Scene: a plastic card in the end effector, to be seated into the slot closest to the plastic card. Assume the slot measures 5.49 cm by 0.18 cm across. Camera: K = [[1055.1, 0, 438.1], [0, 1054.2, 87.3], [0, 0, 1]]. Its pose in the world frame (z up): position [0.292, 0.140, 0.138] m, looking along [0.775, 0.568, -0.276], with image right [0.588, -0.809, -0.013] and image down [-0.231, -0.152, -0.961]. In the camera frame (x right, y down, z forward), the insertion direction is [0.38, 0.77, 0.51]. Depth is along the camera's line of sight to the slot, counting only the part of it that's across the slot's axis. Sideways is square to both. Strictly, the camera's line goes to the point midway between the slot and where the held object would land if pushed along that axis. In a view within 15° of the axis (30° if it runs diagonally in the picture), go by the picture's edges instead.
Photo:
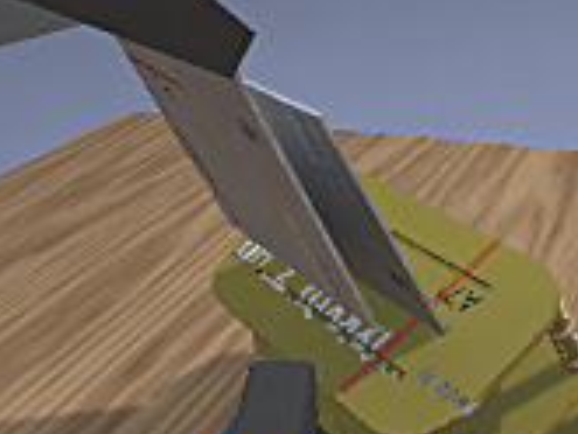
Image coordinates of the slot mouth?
(322, 317)
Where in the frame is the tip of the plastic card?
(297, 271)
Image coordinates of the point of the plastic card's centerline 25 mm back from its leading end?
(243, 178)
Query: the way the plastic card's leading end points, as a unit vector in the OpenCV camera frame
[0.32, 0.77, 0.55]
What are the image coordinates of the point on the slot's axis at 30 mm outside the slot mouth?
(249, 208)
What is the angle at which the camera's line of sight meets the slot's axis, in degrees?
52
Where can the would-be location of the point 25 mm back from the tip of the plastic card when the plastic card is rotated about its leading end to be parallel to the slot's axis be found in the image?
(236, 178)
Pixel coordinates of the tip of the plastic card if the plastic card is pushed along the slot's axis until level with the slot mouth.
(319, 305)
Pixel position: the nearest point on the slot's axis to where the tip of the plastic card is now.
(300, 284)
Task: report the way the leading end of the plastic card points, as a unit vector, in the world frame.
[0.44, -0.07, -0.90]
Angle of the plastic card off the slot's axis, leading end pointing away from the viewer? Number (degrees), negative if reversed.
3
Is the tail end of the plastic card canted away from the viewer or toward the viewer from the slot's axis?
toward
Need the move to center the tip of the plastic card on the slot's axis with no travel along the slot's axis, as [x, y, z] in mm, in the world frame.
[-2.5, -2.8, -0.8]
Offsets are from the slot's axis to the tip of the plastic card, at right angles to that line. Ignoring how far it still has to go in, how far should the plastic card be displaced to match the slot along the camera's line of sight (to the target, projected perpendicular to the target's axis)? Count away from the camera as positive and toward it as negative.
-4 mm
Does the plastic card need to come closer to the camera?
Yes.
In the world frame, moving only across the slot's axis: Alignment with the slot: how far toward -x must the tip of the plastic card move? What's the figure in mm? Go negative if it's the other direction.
2
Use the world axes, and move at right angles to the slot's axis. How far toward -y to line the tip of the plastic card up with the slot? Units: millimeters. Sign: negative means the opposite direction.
3
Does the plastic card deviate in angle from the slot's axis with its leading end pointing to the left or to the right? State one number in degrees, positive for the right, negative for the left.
-2
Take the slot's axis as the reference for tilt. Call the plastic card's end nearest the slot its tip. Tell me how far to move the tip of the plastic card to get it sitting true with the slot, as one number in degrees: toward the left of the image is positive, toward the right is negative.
-2°
